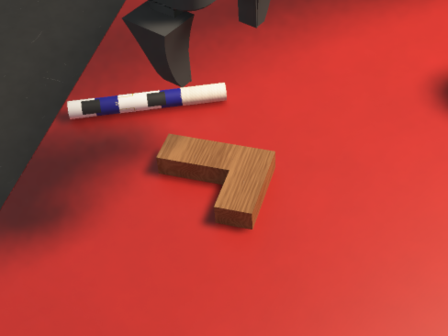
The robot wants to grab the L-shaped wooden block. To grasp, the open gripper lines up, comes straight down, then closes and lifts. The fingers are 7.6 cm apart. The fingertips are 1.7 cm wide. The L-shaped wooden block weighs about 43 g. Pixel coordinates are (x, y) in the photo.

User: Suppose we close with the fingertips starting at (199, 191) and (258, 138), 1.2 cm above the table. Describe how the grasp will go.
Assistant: It's held firmly, and lifts cleanly.
